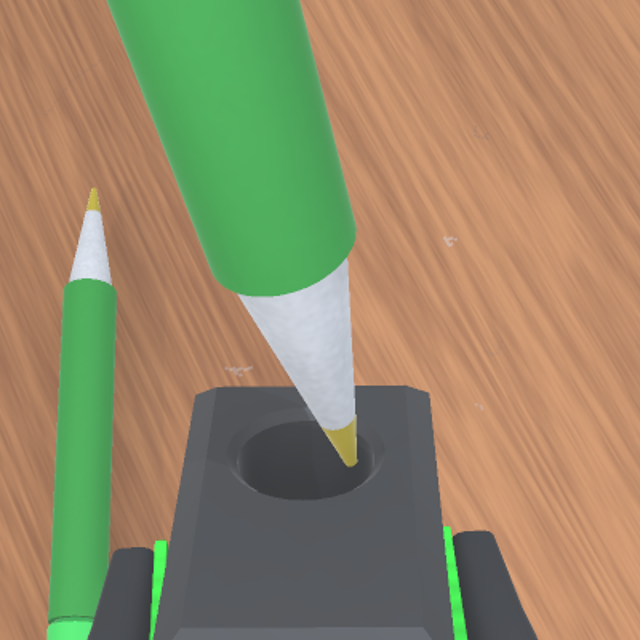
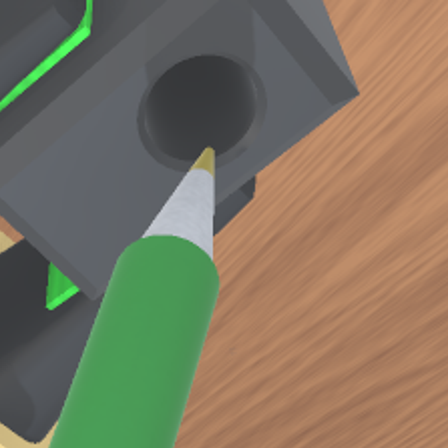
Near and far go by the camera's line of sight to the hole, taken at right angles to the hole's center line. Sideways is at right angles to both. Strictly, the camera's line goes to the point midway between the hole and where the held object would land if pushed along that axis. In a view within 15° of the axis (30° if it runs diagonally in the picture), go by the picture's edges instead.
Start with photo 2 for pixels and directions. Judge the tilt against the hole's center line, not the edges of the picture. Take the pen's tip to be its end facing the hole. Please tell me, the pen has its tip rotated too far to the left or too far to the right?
Too far to the right.
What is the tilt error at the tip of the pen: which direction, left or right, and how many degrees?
Right, 17°
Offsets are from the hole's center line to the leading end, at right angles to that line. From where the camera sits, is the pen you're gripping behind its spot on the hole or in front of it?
Behind
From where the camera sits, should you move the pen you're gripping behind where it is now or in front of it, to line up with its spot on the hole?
In front
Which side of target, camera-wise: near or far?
Far.
